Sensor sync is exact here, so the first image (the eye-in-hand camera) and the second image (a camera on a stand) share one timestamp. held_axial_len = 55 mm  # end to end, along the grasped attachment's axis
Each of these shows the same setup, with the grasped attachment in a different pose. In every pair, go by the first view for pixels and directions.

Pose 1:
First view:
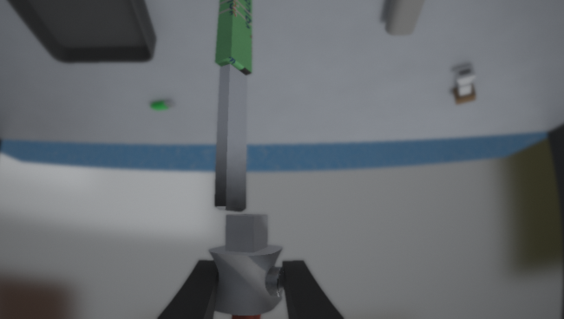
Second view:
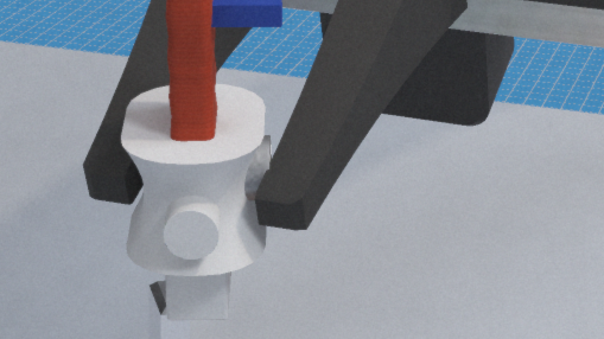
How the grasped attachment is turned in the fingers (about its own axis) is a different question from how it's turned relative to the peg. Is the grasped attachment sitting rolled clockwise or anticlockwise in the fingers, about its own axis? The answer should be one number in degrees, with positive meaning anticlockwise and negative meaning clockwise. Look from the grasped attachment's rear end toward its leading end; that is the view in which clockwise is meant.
19

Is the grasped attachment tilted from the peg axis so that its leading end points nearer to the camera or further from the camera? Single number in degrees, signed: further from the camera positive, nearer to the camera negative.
-5

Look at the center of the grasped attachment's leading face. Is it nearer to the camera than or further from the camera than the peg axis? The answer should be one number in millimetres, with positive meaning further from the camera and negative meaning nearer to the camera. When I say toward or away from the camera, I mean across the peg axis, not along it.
1

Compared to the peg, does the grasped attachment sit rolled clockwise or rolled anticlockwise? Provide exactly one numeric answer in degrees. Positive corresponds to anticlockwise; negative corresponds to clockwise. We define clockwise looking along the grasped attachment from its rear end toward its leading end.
-13

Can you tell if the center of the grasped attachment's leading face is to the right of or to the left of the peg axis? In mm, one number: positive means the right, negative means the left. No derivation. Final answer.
5

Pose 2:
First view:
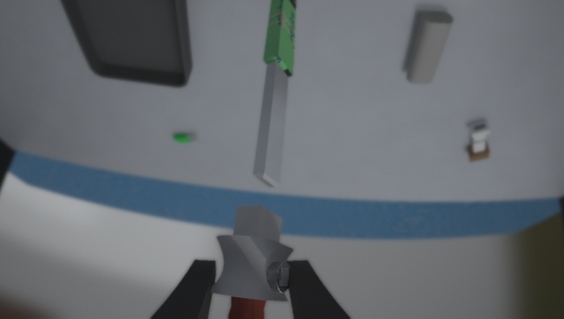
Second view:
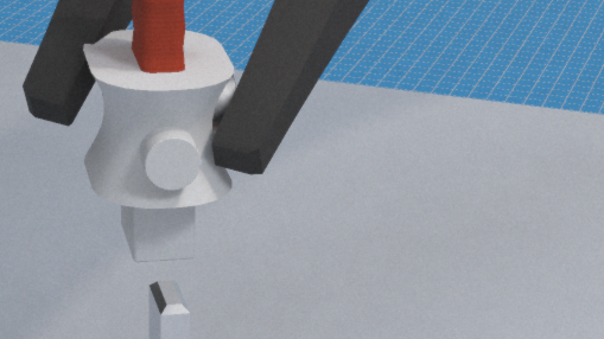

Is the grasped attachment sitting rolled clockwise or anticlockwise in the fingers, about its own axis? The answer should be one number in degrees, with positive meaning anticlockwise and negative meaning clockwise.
30

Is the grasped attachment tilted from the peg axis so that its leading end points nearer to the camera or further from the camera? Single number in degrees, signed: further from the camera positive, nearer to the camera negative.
0

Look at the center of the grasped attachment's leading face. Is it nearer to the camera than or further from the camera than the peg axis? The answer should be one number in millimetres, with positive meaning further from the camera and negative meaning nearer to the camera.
3

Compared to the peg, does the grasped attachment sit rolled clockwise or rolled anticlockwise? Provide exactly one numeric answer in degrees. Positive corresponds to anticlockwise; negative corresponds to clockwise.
-1

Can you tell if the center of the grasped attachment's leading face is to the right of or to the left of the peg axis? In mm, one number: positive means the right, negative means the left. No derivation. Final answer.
-1

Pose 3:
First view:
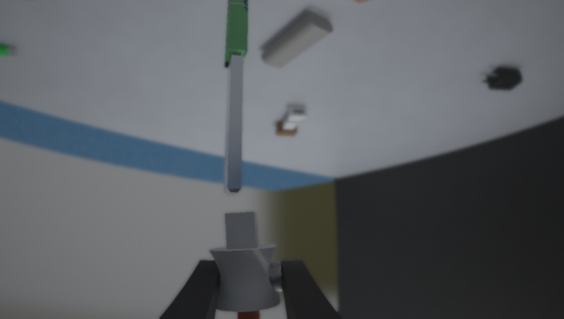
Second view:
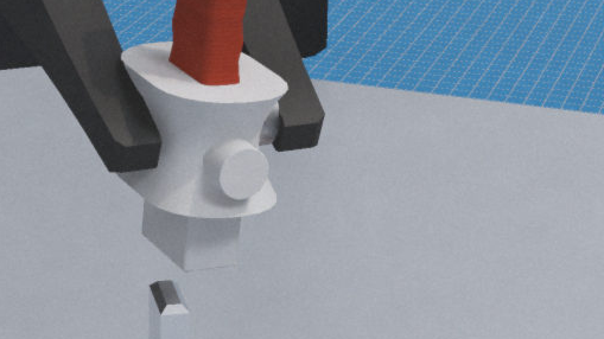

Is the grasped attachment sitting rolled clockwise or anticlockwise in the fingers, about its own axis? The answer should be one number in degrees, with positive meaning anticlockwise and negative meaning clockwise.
5

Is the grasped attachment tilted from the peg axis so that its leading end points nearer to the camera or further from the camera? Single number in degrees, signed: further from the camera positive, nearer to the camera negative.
-1

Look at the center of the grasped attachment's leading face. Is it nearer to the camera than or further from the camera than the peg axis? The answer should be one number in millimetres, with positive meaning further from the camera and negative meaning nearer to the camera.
-1

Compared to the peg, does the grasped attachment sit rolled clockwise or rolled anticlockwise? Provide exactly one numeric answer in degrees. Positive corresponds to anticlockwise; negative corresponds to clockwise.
15

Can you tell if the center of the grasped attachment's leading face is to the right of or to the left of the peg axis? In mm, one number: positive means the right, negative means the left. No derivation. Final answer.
3

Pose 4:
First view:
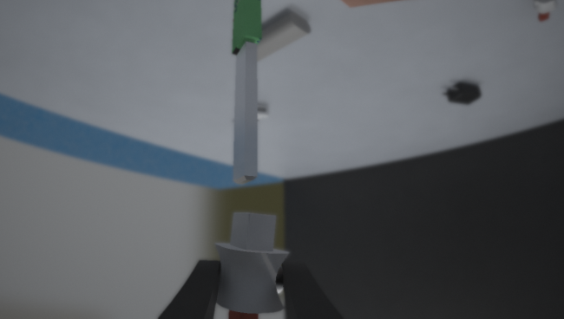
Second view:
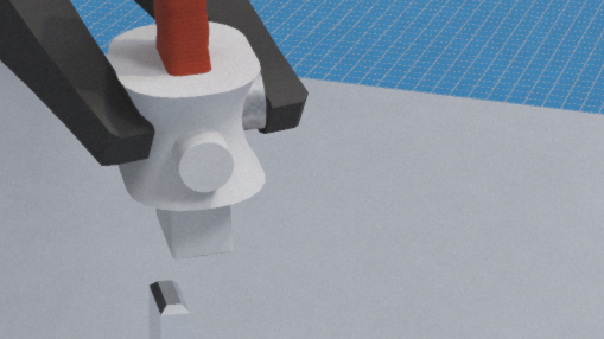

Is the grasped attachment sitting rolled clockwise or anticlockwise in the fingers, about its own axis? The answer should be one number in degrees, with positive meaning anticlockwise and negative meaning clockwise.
-21

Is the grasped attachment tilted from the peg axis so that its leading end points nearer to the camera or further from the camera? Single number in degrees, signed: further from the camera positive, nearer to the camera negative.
-2

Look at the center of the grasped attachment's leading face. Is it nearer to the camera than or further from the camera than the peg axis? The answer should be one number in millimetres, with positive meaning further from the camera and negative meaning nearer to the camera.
2

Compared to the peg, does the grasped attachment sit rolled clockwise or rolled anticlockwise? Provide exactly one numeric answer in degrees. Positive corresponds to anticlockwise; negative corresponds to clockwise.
0

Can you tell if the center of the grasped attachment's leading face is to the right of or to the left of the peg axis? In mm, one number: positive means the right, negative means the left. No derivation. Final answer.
3

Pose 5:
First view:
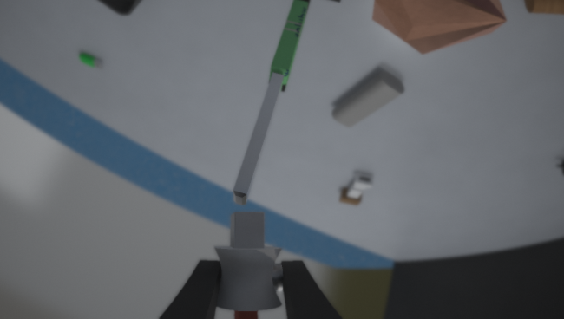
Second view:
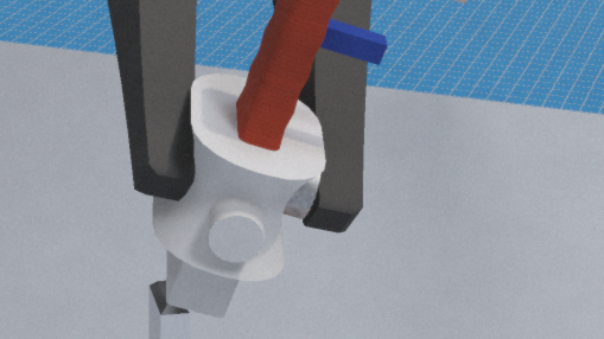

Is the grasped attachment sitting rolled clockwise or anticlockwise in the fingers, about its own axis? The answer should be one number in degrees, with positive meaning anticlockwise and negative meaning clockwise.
-9

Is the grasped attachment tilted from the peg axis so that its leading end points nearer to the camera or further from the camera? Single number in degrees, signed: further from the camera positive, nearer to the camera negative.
-10

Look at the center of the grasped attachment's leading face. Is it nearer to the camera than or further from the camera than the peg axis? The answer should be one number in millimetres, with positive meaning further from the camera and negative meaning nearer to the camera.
3

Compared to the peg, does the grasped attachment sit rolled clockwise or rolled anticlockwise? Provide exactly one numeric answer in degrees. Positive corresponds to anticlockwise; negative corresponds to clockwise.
-9

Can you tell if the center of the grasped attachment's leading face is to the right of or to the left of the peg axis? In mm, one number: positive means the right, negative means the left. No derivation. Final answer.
3

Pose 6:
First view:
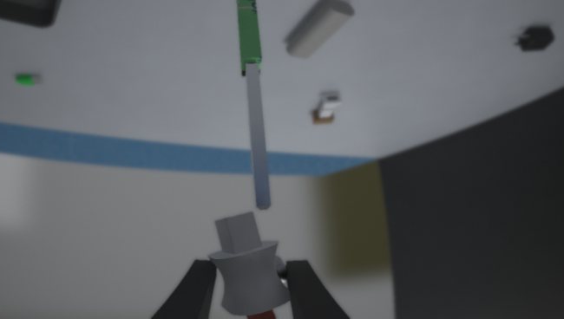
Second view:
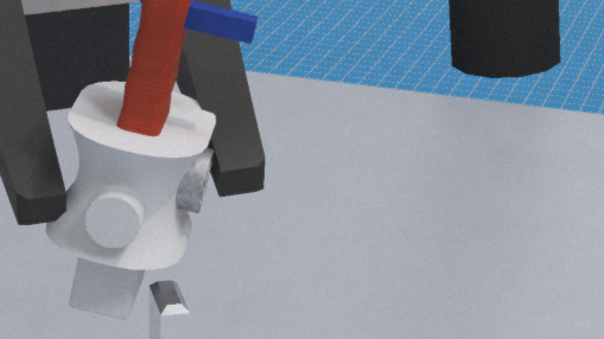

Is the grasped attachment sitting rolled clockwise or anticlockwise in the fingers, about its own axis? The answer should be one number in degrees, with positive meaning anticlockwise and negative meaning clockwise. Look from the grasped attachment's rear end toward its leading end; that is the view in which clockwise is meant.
-20

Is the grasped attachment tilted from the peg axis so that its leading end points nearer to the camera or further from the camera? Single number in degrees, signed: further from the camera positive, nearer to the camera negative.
-3

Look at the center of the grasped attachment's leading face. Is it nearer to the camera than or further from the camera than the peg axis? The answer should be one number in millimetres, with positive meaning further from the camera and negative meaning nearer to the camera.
1

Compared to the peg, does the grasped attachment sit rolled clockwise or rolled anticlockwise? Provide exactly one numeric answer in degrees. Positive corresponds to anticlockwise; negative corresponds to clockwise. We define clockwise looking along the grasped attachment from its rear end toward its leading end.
-17

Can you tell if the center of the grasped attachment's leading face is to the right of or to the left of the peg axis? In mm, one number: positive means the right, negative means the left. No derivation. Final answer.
-9
